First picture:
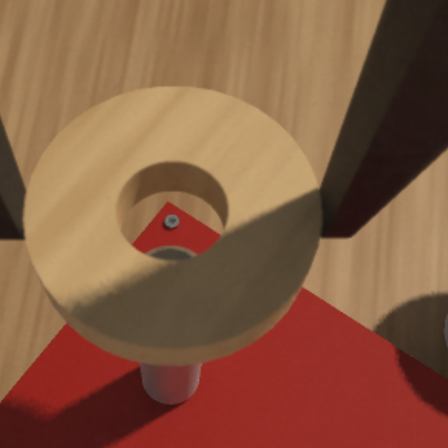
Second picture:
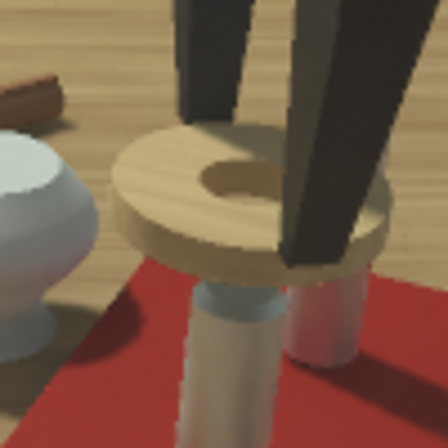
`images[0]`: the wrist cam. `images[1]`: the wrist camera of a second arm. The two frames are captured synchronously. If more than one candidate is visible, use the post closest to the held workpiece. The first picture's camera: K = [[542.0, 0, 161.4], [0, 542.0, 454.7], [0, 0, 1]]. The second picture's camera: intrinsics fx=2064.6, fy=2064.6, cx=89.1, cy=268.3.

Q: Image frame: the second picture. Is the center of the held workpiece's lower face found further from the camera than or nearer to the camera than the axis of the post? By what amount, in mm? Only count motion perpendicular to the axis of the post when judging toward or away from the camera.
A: 0 mm
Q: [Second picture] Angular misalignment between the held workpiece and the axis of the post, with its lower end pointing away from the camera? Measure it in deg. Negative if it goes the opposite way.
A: 0
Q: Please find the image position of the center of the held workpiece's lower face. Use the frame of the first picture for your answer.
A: (172, 236)
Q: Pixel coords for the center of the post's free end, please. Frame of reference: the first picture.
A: (170, 277)
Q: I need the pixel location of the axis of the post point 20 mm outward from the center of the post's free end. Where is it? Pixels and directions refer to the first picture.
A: (169, 204)
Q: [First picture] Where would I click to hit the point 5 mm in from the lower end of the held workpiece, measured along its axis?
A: (172, 216)
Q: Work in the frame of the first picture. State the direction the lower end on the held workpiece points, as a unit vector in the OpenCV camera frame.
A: [0.02, 0.21, 0.98]
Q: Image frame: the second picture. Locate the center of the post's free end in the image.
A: (241, 286)
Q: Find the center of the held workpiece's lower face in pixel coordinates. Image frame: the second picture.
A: (248, 219)
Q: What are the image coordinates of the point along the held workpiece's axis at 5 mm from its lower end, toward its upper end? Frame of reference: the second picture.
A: (251, 191)
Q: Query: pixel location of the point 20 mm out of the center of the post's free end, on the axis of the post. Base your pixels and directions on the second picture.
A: (254, 175)
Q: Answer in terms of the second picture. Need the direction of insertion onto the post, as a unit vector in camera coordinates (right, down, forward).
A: [-0.07, 0.87, 0.48]
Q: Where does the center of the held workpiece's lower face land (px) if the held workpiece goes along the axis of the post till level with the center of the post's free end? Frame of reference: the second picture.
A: (240, 285)
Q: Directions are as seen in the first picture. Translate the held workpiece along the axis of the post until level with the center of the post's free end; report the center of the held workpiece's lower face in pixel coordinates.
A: (172, 277)
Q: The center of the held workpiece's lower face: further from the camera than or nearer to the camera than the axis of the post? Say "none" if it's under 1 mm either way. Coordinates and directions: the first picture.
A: none
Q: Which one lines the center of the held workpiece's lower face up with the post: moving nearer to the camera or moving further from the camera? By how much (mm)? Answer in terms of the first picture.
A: 0 mm
